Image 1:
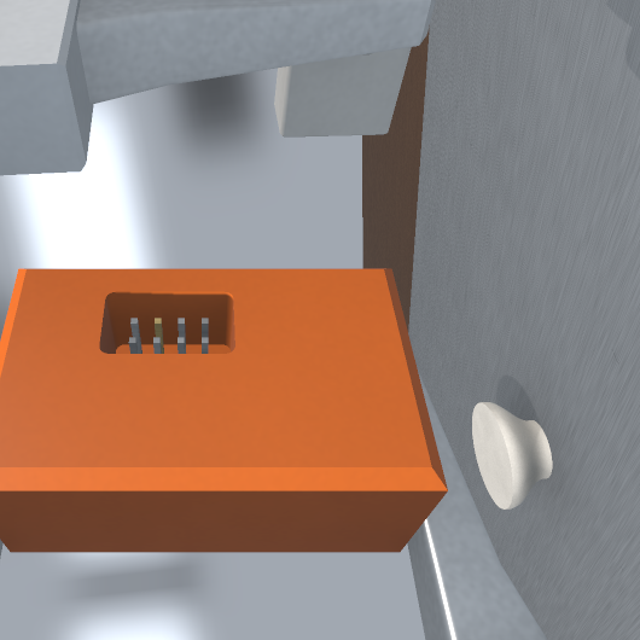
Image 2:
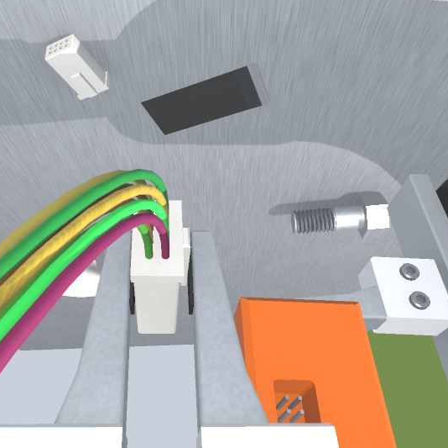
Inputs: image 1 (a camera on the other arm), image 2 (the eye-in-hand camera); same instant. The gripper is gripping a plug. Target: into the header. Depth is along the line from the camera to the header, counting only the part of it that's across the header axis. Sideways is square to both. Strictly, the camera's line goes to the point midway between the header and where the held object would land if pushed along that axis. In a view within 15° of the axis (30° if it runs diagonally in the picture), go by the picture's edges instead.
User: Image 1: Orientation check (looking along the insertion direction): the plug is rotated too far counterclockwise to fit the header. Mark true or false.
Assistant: True

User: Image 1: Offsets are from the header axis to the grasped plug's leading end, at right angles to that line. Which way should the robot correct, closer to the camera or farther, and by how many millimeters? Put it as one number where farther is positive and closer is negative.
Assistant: -29.1 mm

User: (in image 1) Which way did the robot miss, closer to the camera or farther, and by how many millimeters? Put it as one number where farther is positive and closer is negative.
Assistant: +29.1 mm

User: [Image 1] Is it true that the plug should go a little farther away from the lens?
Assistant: No

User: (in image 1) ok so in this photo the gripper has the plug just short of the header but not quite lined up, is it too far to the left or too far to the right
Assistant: too far to the right

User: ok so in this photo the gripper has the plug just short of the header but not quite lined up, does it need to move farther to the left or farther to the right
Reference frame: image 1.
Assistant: farther to the left

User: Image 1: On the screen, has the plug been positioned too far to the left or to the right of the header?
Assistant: It has been positioned too far to the right.
